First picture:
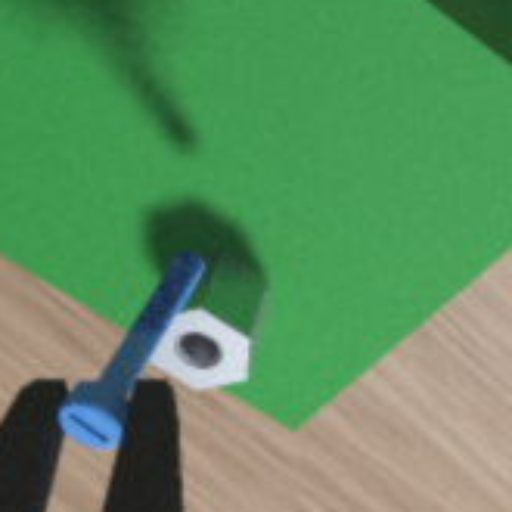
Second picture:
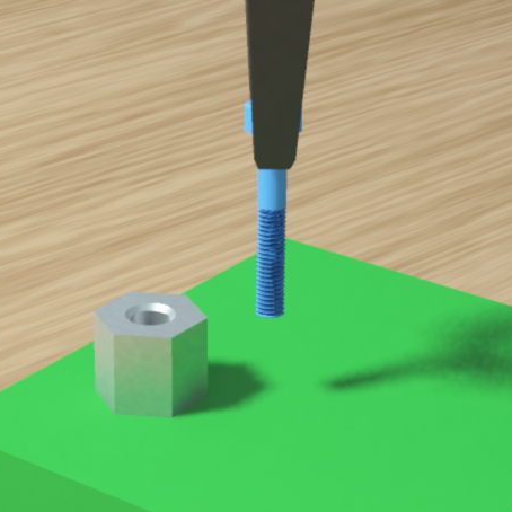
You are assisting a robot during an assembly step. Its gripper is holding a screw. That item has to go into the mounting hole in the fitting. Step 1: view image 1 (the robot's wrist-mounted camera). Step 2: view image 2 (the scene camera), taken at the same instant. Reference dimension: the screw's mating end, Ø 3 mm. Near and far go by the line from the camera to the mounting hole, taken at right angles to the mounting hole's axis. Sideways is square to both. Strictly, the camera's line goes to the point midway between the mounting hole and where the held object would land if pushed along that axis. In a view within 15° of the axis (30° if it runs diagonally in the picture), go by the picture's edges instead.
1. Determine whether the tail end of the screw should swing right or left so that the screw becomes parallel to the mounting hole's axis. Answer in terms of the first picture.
Right
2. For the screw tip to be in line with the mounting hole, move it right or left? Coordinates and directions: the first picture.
Right
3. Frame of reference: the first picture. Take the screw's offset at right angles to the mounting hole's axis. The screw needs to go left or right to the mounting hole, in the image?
Right
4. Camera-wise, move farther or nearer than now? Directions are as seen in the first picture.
Farther
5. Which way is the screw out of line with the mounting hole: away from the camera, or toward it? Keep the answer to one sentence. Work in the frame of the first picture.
It is out of line toward the camera.
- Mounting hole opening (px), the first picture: [198, 350]
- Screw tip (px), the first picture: [190, 262]
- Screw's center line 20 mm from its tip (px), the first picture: [97, 412]
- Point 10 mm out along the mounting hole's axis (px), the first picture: [172, 424]
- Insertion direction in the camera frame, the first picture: [0.12, -0.62, 0.77]
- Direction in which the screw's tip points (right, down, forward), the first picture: [0.26, -0.60, 0.75]
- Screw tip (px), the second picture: [270, 313]
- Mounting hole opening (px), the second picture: [150, 314]
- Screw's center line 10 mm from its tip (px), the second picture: [271, 218]
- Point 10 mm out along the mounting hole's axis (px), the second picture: [149, 223]
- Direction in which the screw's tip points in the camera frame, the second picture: [-0.01, 0.94, 0.34]
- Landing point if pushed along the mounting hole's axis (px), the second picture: [269, 316]
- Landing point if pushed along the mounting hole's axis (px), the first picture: [191, 259]
